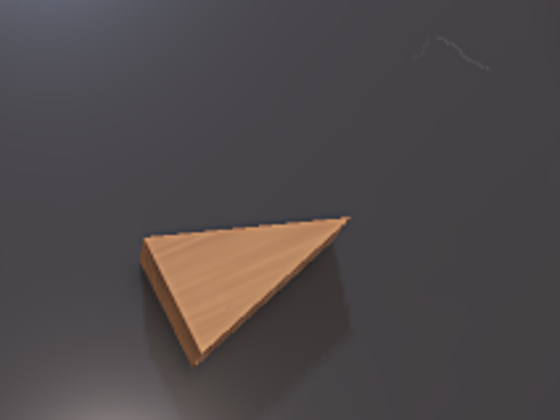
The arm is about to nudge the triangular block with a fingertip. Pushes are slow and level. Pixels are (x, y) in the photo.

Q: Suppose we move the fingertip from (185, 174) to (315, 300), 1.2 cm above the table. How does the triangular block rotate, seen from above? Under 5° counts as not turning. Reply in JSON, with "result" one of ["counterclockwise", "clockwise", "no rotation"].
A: {"result": "clockwise"}
